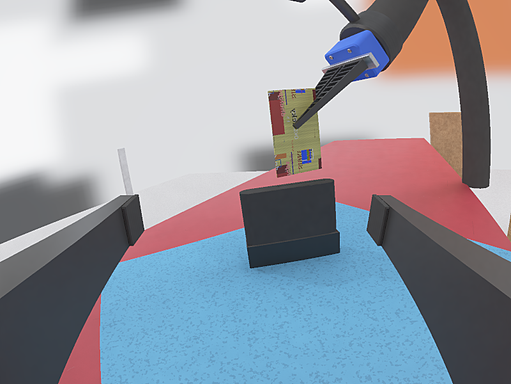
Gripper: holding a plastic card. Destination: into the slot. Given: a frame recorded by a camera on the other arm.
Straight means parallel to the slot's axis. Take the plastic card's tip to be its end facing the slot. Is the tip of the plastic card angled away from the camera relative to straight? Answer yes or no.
yes
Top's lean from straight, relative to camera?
3° toward the camera.
